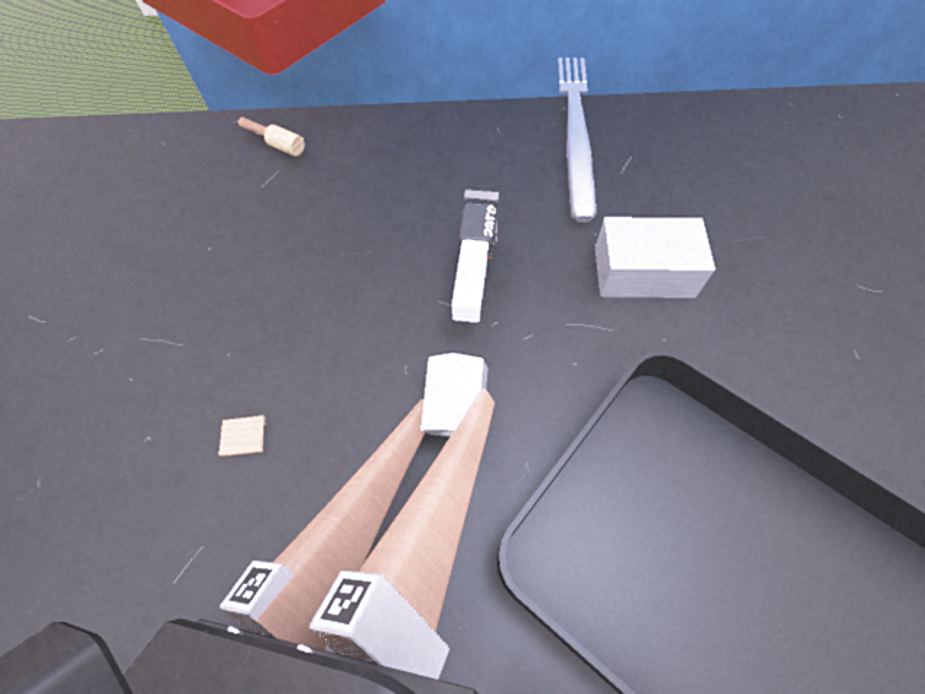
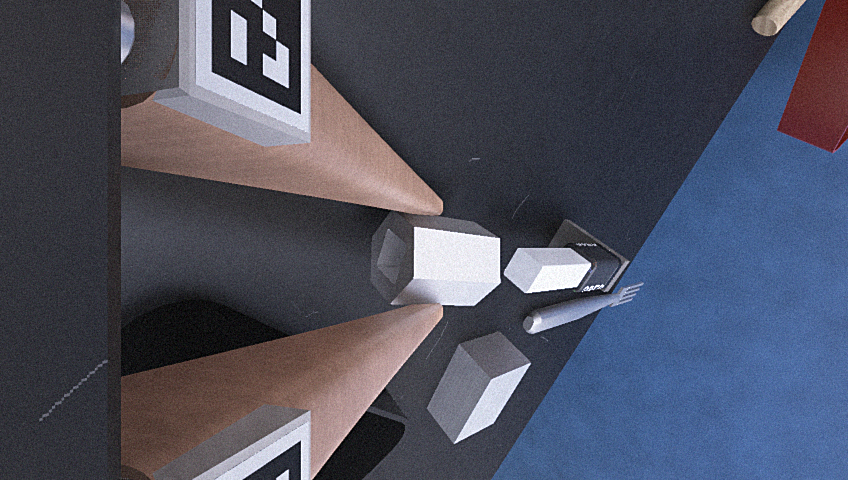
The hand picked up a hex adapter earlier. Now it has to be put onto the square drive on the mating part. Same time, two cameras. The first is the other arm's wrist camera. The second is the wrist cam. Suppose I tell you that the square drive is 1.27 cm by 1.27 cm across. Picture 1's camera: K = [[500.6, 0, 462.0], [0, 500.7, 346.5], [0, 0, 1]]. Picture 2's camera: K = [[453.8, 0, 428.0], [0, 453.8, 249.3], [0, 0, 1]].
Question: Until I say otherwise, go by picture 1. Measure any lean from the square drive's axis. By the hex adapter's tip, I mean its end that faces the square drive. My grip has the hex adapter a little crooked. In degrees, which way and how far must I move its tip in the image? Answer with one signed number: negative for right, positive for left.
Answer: -3°

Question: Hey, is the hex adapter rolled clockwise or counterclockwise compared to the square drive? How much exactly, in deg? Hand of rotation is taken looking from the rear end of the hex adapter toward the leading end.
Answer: 9° counterclockwise

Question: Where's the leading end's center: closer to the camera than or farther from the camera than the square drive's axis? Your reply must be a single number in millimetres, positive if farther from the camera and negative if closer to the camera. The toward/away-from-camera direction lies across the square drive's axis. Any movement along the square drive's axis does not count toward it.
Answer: 5

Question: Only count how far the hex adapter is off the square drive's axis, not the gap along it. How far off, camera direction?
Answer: 5 mm too far from the camera.

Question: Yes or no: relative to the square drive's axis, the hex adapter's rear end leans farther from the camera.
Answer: Yes

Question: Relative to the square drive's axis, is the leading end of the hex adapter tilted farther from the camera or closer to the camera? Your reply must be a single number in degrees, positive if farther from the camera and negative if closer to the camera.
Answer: -11
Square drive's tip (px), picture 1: [465, 314]
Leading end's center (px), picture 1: [459, 362]
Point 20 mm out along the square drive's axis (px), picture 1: [460, 350]
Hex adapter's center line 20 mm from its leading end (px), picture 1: [455, 404]
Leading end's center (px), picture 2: [475, 263]
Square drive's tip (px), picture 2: [522, 270]
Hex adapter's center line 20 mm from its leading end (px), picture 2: [427, 259]
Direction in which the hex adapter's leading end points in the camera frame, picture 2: [0.81, 0.08, 0.58]
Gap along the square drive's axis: 23 mm
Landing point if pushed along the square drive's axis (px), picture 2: [513, 262]
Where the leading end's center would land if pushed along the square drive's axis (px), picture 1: [465, 319]
